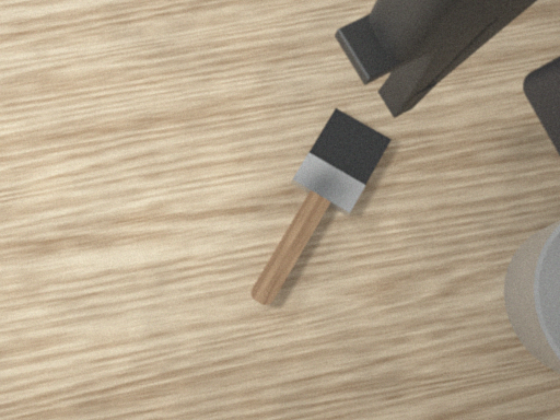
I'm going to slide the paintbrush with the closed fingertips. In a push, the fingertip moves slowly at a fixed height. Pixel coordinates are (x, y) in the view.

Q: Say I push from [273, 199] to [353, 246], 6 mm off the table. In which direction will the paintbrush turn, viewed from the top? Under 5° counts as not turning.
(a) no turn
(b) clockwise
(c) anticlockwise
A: c
